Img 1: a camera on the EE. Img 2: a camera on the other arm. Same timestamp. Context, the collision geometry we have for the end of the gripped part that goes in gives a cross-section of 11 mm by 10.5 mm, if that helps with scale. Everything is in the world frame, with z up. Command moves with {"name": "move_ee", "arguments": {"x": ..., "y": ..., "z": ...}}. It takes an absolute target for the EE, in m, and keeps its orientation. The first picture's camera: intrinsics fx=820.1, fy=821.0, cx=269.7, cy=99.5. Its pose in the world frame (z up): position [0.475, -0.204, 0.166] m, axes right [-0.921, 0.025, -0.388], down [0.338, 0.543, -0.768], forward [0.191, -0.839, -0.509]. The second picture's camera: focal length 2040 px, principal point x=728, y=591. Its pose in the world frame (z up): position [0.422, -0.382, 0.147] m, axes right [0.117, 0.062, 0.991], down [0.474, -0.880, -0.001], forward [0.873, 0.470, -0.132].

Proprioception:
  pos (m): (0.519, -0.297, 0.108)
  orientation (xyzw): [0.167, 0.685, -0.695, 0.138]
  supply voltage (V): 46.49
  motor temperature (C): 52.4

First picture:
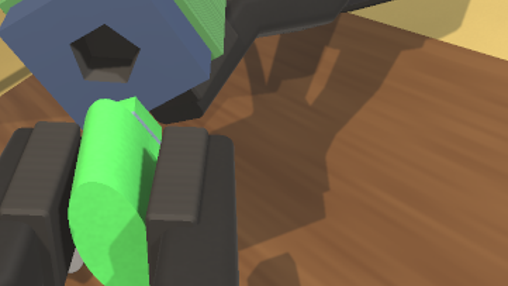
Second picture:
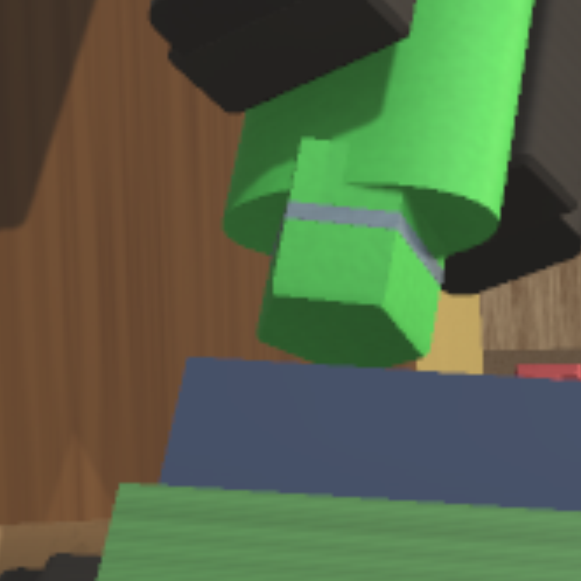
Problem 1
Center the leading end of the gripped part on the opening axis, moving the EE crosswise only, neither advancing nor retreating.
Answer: {"name": "move_ee", "arguments": {"x": 0.520, "y": -0.297, "z": 0.116}}
